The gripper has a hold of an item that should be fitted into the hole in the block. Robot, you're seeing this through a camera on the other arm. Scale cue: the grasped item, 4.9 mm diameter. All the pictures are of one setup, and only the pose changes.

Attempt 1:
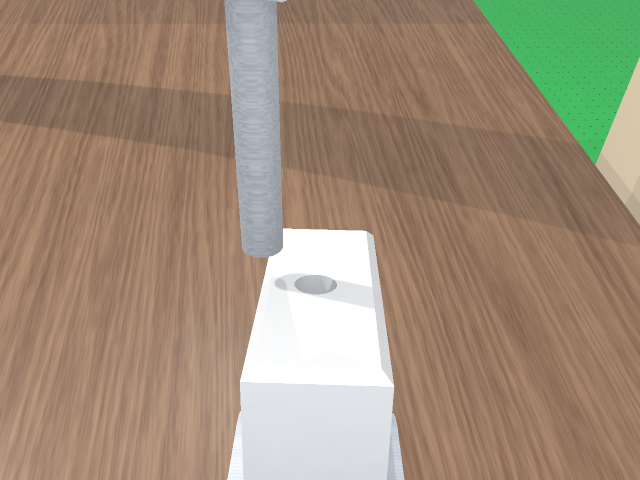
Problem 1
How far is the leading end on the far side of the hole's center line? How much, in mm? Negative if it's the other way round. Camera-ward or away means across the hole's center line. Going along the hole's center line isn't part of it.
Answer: 1.6
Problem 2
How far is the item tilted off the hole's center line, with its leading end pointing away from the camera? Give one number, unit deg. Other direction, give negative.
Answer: 10.0
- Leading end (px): (262, 245)

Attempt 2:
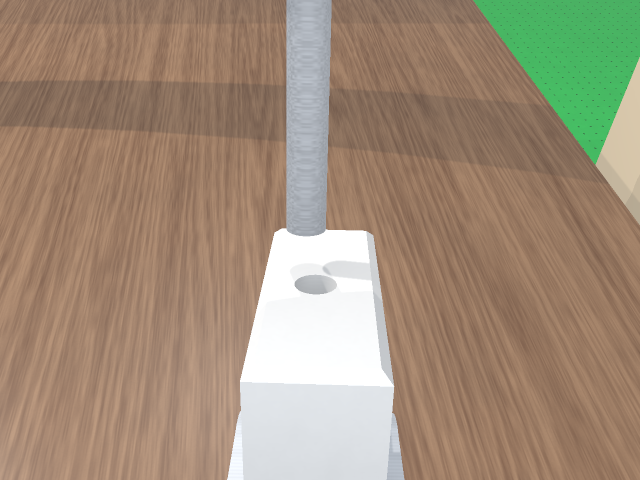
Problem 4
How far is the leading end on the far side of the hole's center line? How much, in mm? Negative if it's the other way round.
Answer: 5.3
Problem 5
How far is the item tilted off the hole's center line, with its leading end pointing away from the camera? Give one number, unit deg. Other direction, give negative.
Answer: 0.0
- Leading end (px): (306, 228)

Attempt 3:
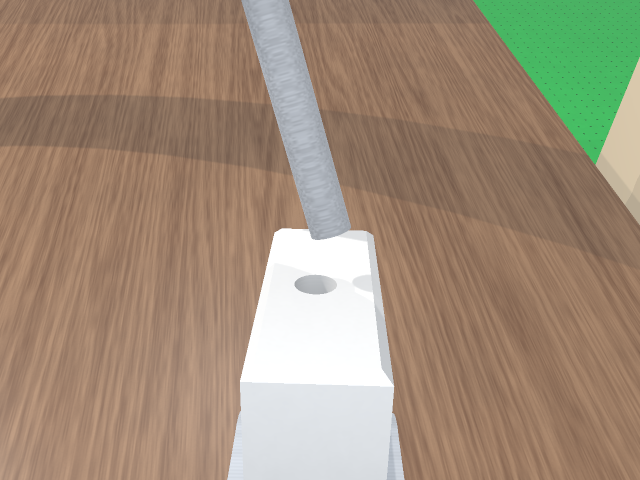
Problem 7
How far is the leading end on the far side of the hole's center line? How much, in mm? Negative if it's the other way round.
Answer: 1.6
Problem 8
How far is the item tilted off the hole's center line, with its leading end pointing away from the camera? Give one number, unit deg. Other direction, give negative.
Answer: -7.1
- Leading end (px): (331, 232)
